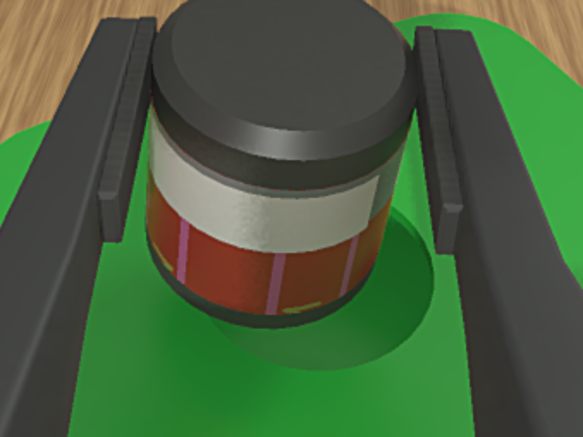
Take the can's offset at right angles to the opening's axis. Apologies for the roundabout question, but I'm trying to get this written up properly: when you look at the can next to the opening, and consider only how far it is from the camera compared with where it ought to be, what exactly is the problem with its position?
It's too close to the camera
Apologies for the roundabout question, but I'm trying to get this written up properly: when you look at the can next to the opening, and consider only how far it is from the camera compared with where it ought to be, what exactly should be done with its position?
Move it farther from the camera
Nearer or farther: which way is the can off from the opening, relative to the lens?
Nearer
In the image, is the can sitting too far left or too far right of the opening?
Left
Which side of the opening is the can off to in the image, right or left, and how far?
Left, 7 mm
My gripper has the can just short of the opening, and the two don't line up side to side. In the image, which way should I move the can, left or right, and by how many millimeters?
Right, 7 mm
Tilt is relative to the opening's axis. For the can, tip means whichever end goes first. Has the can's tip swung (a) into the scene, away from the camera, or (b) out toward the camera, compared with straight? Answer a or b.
a
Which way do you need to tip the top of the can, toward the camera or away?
away
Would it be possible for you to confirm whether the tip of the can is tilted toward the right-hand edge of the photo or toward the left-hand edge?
It is tilted toward the left-hand edge.
